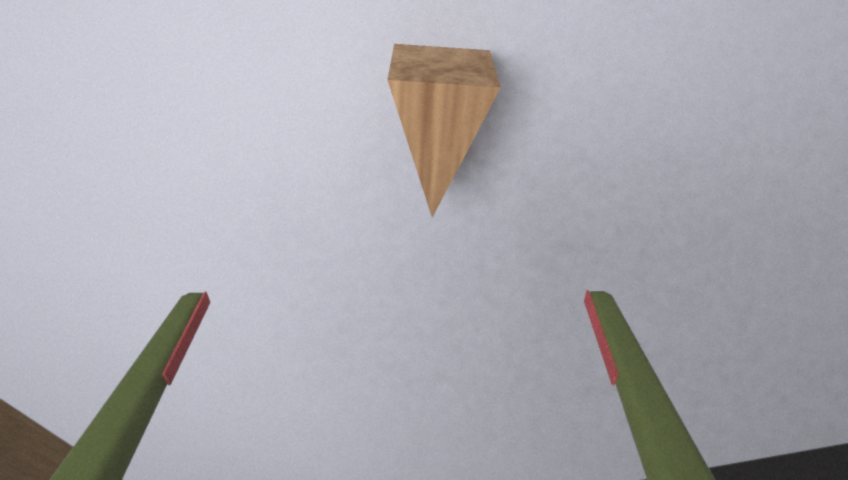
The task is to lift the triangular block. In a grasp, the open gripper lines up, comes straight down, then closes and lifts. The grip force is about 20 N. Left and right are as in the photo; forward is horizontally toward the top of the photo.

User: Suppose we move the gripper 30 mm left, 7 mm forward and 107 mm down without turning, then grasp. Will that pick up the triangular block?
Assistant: No.
